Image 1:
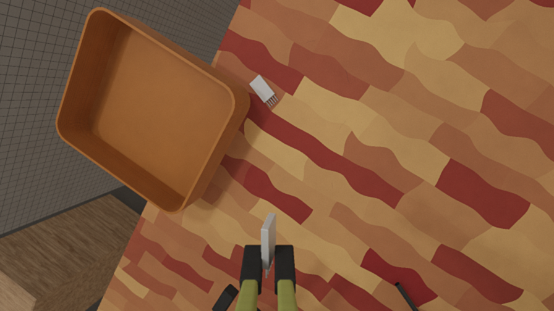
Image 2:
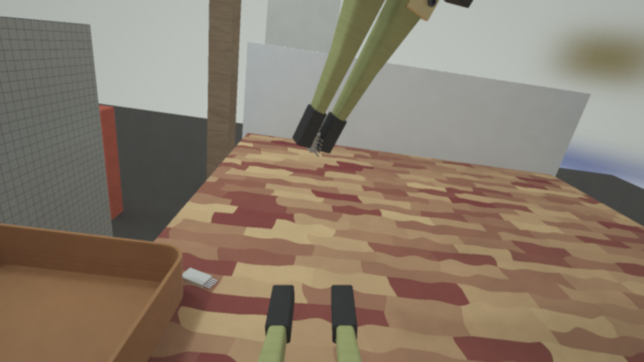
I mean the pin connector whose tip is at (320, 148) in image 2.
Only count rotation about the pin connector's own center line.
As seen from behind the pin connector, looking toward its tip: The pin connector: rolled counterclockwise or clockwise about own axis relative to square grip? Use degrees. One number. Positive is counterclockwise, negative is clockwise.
-15
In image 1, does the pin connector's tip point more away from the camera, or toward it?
away
